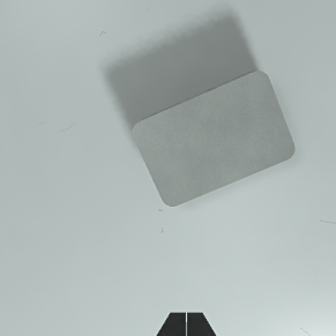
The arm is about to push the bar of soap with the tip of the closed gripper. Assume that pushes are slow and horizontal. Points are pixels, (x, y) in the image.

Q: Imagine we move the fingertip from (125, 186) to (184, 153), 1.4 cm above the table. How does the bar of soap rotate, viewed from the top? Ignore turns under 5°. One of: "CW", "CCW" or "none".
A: none
